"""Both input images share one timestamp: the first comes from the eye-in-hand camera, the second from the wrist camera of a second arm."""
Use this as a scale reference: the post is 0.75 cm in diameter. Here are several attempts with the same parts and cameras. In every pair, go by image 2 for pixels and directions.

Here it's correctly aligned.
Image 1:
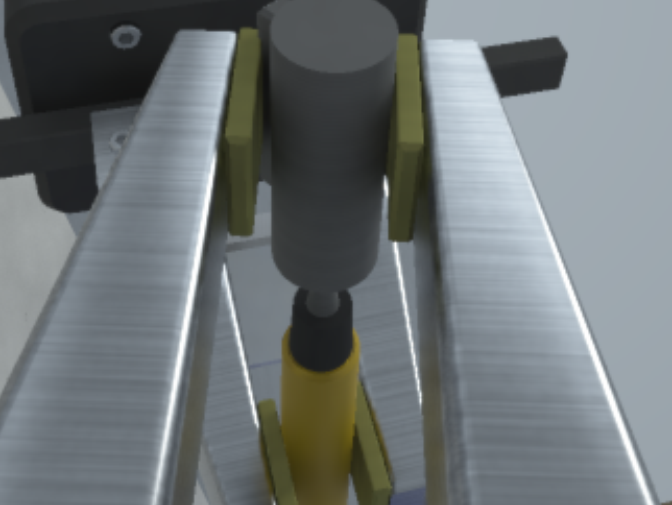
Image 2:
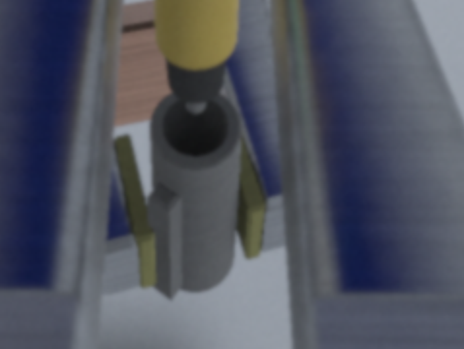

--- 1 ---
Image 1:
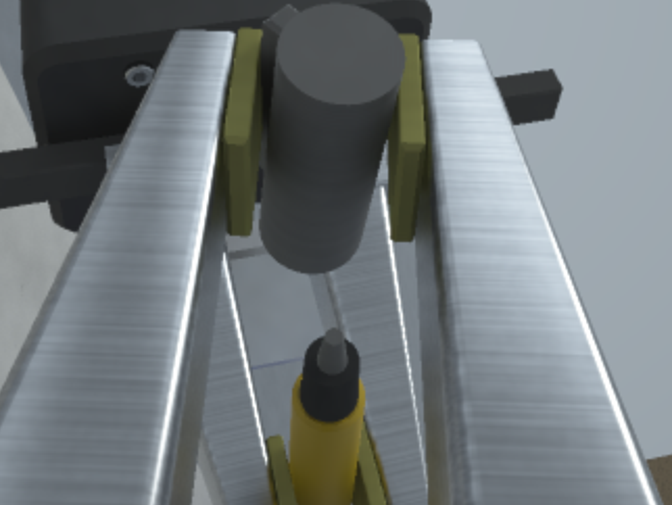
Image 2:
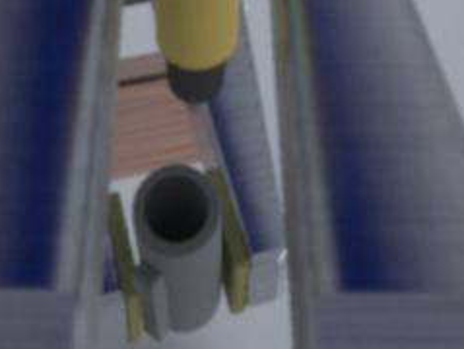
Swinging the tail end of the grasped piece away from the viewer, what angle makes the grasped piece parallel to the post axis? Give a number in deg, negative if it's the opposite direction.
-8
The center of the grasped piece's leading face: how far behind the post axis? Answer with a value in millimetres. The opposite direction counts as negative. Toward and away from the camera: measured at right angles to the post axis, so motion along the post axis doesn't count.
-4.3
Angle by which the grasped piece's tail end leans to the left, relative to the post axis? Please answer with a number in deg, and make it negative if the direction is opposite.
-1
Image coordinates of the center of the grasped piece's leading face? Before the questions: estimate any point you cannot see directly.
[176, 208]
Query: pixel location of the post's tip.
[195, 104]
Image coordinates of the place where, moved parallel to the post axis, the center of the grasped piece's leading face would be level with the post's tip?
[175, 137]

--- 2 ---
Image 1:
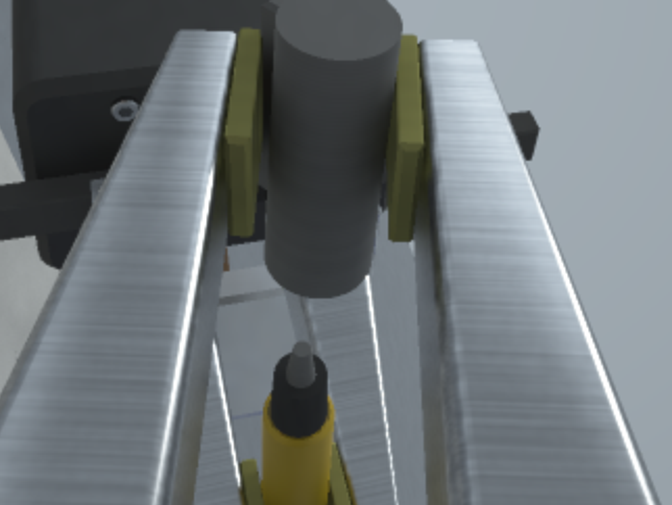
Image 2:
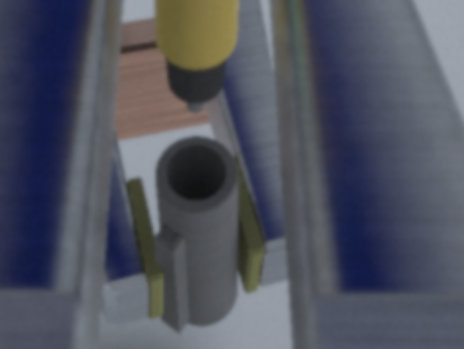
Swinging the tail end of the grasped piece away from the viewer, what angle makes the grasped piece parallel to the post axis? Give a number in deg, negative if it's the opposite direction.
+2
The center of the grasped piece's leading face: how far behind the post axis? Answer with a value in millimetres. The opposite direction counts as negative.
+4.0
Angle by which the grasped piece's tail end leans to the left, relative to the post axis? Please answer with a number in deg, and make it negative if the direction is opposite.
-2
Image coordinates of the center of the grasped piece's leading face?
[196, 172]
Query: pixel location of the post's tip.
[195, 104]
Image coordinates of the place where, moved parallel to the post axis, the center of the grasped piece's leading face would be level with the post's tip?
[196, 76]

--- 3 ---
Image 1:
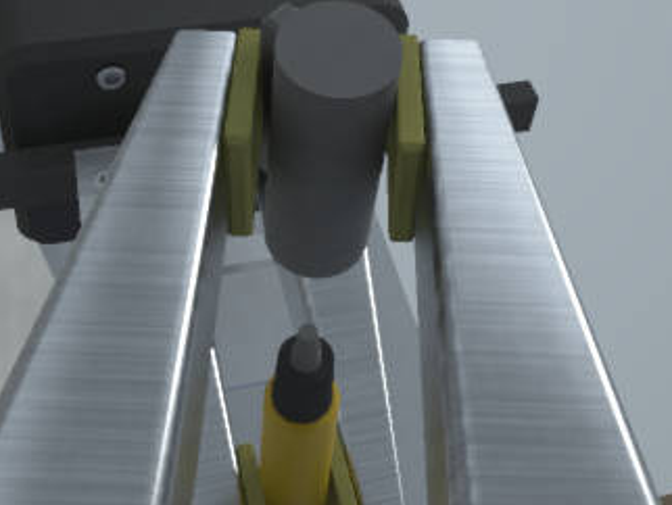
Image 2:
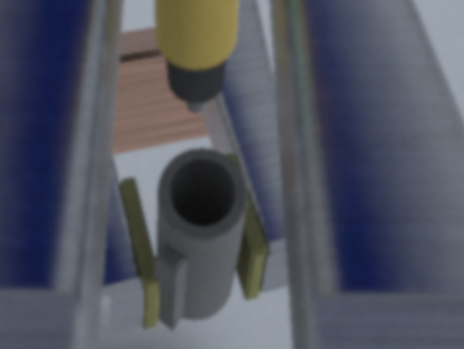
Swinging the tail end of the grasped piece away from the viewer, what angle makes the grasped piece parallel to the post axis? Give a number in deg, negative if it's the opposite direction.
-7
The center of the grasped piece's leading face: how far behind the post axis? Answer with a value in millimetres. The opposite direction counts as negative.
-3.7
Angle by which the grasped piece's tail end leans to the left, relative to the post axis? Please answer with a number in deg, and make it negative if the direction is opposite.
+2
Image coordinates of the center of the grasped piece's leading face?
[202, 191]
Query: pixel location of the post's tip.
[195, 104]
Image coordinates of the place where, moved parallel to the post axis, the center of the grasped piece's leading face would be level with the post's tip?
[203, 133]
